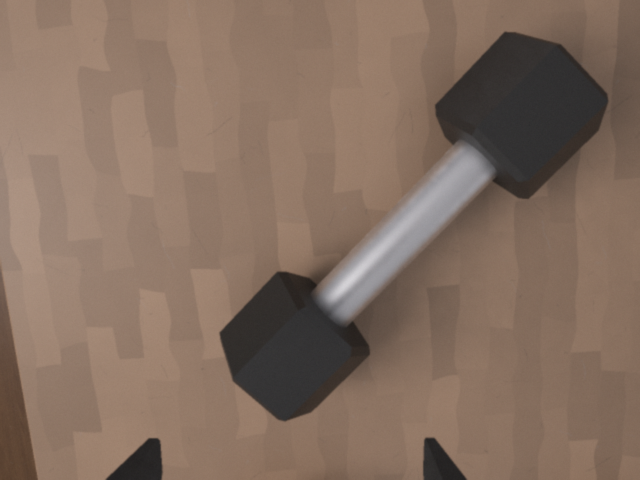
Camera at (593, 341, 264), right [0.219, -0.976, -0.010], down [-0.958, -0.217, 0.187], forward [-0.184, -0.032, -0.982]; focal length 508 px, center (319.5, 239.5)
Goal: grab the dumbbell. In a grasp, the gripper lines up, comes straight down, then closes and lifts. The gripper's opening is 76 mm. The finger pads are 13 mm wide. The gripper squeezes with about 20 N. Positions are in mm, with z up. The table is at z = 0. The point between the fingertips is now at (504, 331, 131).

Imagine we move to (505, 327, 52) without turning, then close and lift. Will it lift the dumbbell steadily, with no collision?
No.

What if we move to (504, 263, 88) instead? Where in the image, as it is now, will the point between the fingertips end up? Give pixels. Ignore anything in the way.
(475, 424)

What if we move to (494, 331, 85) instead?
(294, 408)

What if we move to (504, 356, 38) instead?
(251, 325)

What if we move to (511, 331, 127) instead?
(297, 428)
